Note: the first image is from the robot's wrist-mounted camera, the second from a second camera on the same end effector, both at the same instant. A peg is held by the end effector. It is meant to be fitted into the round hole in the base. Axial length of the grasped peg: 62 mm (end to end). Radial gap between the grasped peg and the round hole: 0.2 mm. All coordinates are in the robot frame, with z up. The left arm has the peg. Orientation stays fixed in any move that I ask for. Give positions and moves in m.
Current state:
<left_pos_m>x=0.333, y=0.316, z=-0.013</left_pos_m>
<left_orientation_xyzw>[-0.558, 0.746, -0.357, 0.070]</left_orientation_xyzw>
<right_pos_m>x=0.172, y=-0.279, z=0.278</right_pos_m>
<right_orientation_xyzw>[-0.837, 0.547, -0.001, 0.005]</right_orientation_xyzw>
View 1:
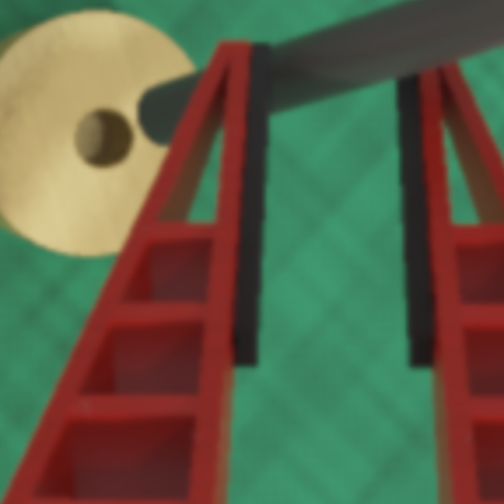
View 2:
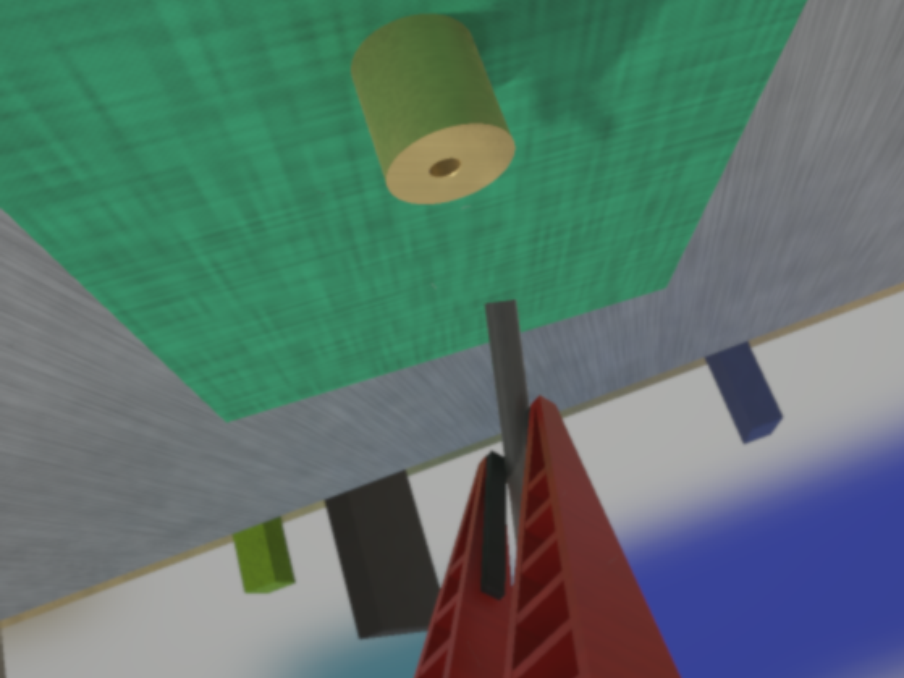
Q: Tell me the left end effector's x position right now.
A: 0.333
